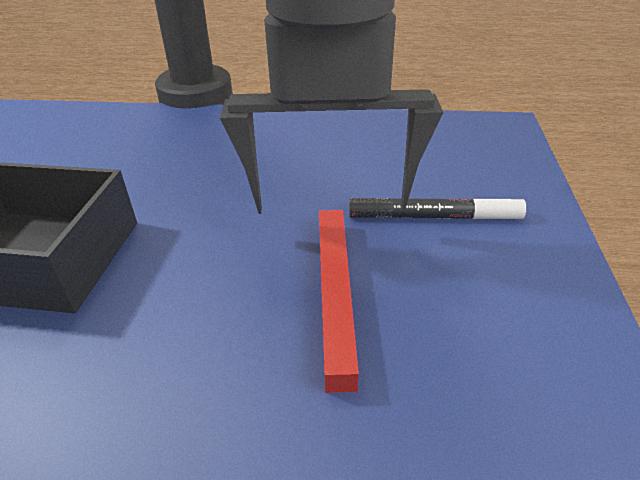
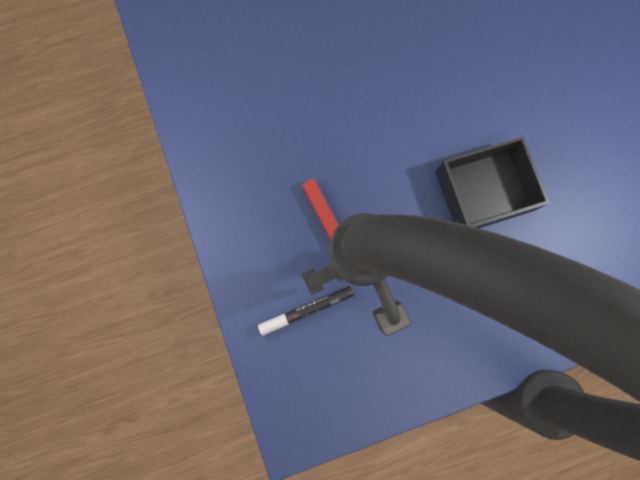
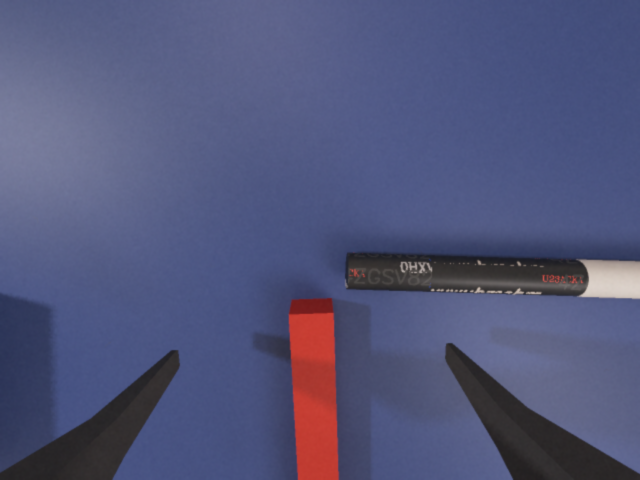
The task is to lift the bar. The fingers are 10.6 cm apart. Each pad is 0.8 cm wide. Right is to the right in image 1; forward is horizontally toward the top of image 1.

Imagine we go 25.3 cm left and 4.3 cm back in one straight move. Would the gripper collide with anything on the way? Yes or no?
Yes
